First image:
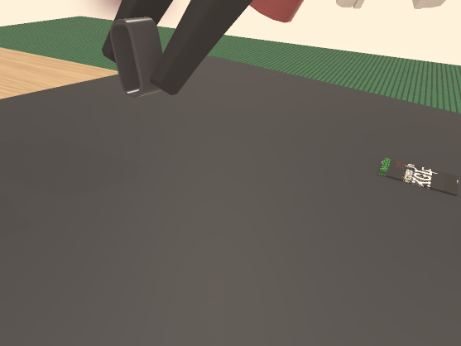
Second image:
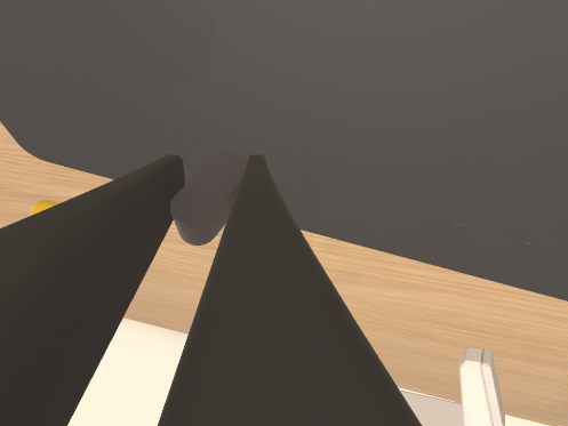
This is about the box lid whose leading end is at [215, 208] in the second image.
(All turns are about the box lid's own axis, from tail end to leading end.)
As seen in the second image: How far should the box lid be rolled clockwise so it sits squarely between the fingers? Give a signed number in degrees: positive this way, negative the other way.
-30.8
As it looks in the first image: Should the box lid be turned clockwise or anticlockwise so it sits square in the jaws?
clockwise
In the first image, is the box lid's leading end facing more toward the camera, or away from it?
toward
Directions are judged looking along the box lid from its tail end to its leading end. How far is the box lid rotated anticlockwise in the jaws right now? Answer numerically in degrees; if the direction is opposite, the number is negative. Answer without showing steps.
-30.8
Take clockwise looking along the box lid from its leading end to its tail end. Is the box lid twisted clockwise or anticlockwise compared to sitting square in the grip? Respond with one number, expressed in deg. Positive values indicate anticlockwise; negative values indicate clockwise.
30.8
